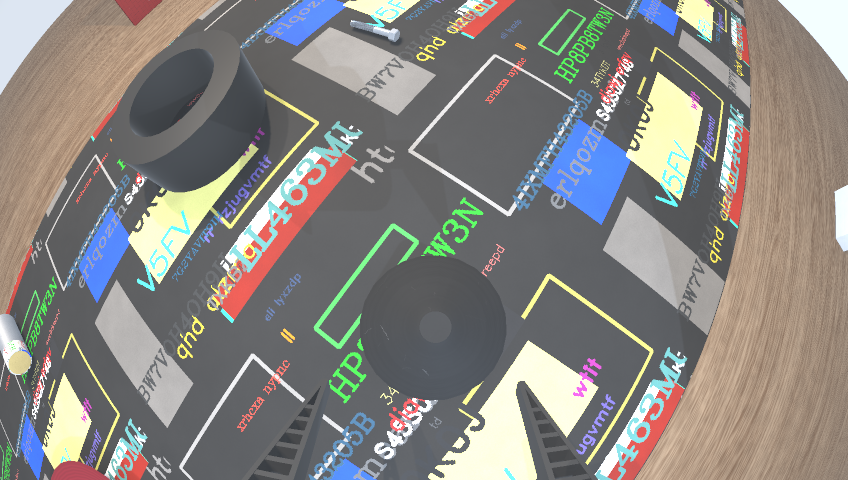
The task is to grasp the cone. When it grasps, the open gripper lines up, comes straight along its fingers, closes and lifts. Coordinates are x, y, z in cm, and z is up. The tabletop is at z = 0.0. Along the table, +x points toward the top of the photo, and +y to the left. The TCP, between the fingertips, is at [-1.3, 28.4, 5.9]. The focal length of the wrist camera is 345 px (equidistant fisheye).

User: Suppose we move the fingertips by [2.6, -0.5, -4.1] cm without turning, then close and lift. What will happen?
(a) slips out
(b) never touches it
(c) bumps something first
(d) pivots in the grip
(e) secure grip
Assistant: a

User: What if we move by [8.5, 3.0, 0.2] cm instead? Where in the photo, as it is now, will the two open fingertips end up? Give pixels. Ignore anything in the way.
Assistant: [274, 176] and [437, 174]
